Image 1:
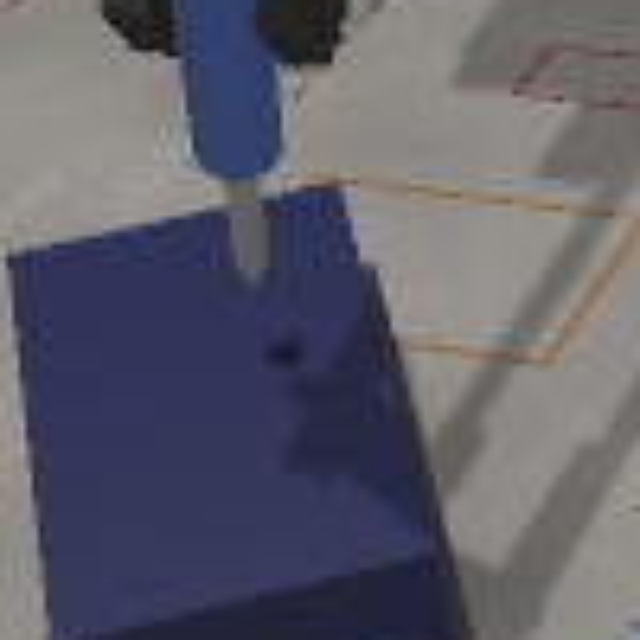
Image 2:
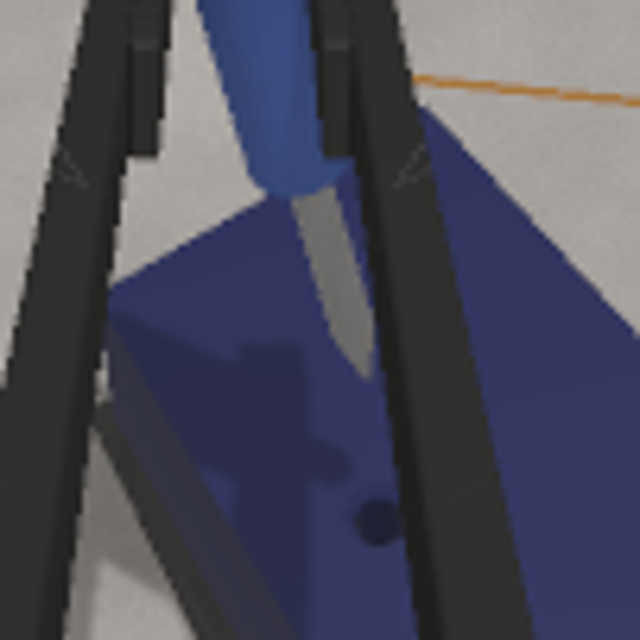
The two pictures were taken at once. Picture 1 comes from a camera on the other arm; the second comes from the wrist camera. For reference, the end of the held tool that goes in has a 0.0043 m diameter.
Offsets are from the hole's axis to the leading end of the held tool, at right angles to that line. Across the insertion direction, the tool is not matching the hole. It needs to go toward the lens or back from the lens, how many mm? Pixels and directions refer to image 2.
Toward the lens, 3.0 mm.
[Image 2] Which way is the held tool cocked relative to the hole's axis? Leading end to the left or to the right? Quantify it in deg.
right, 9 degrees
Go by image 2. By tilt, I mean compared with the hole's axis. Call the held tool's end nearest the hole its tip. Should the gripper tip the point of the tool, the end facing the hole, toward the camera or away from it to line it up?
Away from it
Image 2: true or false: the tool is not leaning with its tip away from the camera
true
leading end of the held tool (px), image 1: (254, 286)
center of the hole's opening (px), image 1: (284, 351)
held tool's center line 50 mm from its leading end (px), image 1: (224, 28)
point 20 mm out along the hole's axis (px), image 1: (257, 251)
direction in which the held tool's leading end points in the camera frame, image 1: [-0.10, 0.55, 0.83]
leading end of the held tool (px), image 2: (367, 377)
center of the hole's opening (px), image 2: (378, 515)
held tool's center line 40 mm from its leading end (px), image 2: (273, 61)
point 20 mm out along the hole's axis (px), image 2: (367, 380)
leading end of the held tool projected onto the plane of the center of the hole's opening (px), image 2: (376, 486)
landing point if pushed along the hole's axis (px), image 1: (276, 367)
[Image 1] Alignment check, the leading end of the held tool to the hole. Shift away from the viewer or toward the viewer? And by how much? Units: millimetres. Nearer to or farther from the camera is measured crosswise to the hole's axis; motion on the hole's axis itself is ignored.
away, 2.5 mm
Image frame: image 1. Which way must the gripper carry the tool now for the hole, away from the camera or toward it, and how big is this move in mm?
Away from the camera, 2.5 mm.
